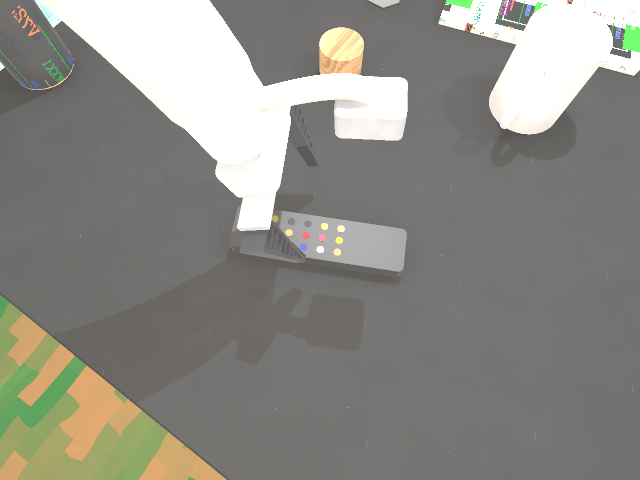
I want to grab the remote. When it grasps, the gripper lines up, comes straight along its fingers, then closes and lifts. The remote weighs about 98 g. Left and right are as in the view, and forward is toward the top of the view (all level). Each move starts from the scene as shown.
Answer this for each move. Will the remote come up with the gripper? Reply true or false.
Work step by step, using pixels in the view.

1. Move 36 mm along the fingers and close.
Open fingertips: (315, 269) and (325, 185)
Their height above the table: 6 mm
Way in: clear.
The fingers overlap it by 14 mm from their tips.
Width at the pads: 42 mm
Once gripped, the pads press on it head-on.
Weight: about 98 g
Center of mass: (318, 240)
The pads can hold that.
Answer: true

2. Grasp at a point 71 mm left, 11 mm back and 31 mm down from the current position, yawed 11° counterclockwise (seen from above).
Open fingertips: (234, 192) and (234, 278)
Their height above the table: 9 mm
Way in: clear.
The fingers overlap it by 9 mm from their tips.
They meet a corner or a slope.
That's too steep for friction to hold.
Answer: false

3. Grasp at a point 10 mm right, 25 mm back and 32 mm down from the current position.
Open fingertips: (313, 293) and (323, 205)
Their height above the table: 8 mm
Way in: clear.
The fingers overlap it by 11 mm from their tips.
Width at the pads: 43 mm
Once gripped, the pads press on it head-on.
Weight: about 98 g
Center of mass: (318, 240)
The pads can hold that.
Answer: true
